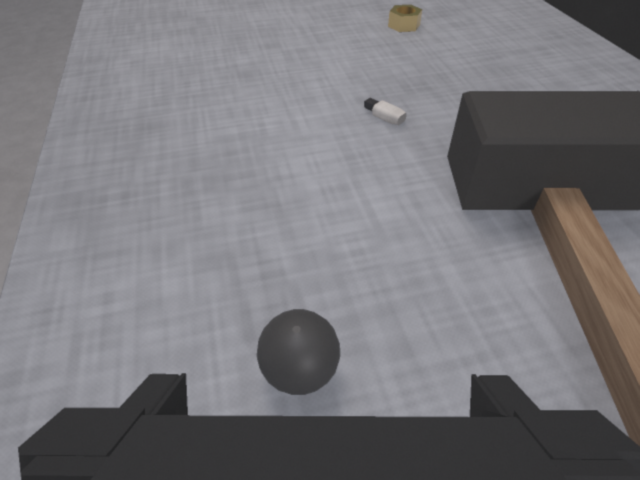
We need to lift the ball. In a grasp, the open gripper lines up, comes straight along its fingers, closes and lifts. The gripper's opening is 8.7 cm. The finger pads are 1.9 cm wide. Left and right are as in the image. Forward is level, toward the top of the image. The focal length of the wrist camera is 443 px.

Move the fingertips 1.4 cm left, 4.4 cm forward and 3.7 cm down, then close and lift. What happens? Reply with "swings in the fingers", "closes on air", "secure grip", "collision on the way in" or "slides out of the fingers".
slides out of the fingers

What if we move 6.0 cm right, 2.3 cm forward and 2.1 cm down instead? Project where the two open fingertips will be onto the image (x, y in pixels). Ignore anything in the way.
[371, 362] and [603, 362]

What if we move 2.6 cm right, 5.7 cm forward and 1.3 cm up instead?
[279, 237] and [513, 236]
